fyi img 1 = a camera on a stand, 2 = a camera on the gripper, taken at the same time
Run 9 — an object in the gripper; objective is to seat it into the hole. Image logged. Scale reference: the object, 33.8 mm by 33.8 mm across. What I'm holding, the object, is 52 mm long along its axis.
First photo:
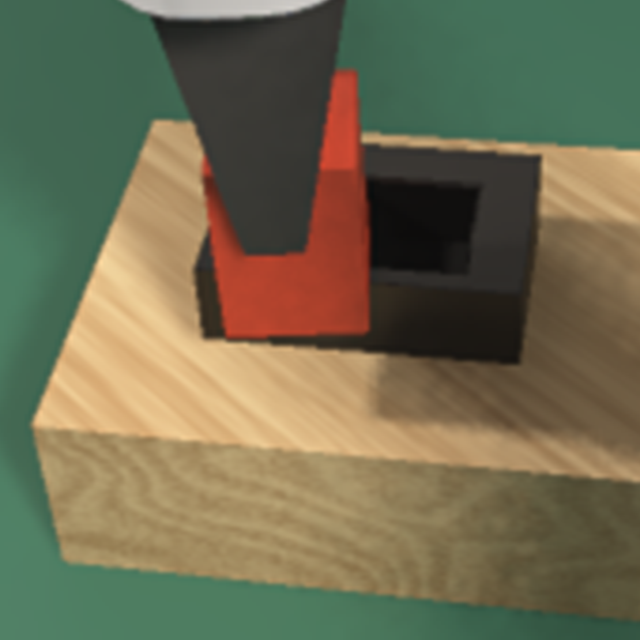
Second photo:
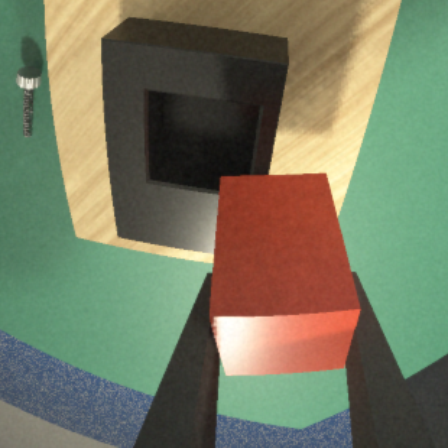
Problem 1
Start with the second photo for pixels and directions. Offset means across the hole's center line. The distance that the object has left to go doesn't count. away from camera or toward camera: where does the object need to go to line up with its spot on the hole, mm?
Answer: toward camera, 21.5 mm
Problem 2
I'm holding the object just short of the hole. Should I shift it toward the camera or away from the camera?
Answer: I should shift it toward the camera.
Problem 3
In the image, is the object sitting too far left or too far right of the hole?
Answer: Right
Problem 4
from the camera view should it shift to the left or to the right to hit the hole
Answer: to the left
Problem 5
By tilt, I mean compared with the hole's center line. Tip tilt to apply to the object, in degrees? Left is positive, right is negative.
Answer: -3.5°
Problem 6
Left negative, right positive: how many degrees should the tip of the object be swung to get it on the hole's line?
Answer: 3.5°
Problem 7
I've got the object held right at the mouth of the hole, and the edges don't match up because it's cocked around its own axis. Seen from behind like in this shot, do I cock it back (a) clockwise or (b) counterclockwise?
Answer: a
